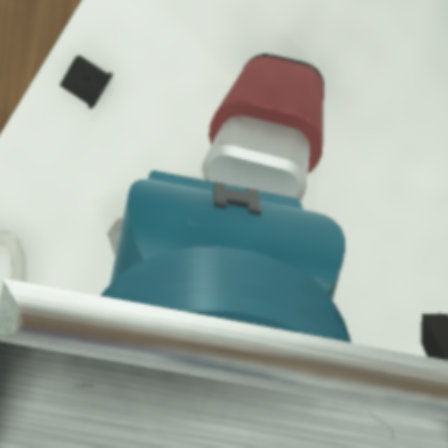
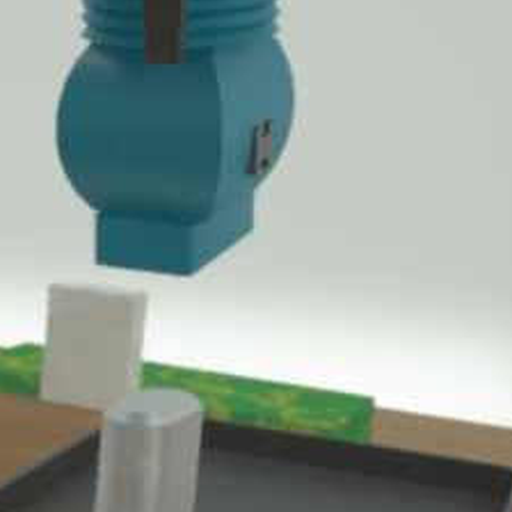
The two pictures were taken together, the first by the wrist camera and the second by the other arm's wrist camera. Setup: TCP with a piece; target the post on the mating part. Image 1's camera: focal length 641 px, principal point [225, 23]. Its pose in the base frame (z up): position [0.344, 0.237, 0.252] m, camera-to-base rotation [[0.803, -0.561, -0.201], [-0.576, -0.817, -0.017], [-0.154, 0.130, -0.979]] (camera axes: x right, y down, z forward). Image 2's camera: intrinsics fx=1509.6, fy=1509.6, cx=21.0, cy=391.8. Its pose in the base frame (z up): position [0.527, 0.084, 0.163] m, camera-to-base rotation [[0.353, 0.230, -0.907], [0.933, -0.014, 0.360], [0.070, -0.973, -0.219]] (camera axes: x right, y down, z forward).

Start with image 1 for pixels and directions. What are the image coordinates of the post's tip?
[252, 179]
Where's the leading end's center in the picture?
[217, 224]
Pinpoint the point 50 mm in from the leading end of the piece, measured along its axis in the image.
[220, 422]
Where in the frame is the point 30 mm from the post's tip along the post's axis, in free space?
[235, 237]
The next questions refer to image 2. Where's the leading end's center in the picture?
[176, 247]
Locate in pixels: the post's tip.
[155, 400]
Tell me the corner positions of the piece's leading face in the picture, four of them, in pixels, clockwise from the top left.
[91, 265], [163, 220], [255, 230], [190, 278]
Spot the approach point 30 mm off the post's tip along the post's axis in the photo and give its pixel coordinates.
[170, 227]
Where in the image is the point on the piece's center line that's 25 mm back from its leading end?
[179, 102]
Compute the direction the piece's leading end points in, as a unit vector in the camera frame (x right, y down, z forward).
[0.02, 0.93, 0.37]
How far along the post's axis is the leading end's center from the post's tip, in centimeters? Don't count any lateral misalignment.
2.6 cm
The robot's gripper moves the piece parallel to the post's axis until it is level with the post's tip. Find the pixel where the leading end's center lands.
[162, 395]
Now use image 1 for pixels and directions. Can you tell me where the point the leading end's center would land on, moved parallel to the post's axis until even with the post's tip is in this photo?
[235, 176]
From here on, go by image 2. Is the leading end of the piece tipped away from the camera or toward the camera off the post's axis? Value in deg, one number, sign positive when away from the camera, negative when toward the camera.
9.6
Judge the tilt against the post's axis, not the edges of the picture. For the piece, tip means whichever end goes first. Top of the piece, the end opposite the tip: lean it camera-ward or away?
Away
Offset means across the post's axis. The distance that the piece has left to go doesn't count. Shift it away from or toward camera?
Toward
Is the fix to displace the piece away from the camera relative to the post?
No
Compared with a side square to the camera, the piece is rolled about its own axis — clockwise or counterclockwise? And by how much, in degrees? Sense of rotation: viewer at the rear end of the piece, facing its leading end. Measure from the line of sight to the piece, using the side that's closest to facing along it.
Clockwise, 21.8°
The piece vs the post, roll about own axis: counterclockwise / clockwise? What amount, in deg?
Clockwise, 0.8°
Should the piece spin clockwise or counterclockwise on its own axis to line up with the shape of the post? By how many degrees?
Counterclockwise, 0.8°
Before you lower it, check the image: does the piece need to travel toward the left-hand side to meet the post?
Yes
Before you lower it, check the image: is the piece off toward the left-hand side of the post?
No
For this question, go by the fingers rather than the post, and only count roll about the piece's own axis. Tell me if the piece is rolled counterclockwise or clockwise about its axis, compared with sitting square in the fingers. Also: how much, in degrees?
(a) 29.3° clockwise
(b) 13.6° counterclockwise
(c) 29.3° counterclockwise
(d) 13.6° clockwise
d
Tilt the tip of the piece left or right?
Left
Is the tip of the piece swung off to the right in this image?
Yes.
